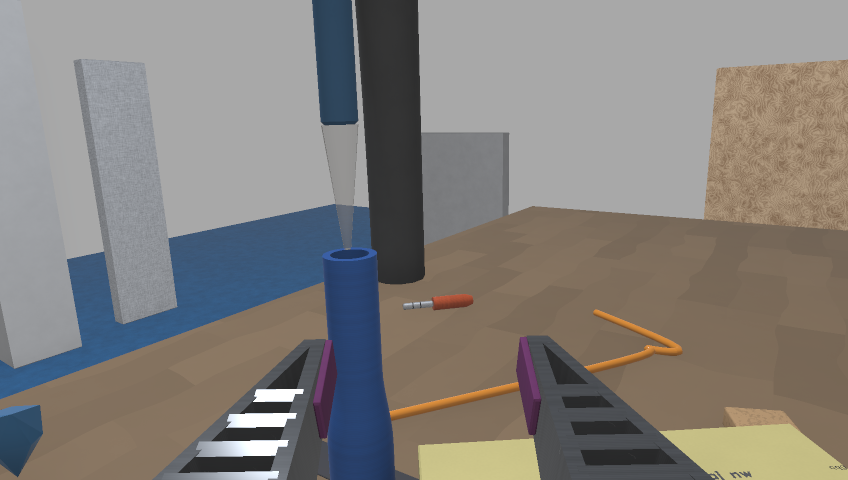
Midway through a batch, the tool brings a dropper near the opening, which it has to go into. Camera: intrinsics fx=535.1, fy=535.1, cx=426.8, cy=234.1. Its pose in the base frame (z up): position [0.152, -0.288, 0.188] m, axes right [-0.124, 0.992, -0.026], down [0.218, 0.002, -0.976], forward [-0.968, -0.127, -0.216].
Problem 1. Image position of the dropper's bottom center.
(347, 248)
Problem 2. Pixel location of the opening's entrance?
(349, 254)
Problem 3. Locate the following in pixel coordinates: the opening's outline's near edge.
(350, 258)
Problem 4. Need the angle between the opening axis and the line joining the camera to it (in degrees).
76 deg
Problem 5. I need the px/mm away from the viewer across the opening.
0.8
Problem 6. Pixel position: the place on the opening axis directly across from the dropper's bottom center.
(349, 248)
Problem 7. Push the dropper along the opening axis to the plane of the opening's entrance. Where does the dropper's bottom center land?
(347, 254)
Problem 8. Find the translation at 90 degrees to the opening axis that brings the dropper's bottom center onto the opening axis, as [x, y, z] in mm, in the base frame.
[-0.2, 0.5, 0.0]
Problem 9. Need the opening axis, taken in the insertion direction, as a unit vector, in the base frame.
[0.00, 0.00, -1.00]
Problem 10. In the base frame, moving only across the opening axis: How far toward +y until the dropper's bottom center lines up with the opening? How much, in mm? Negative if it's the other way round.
0.5
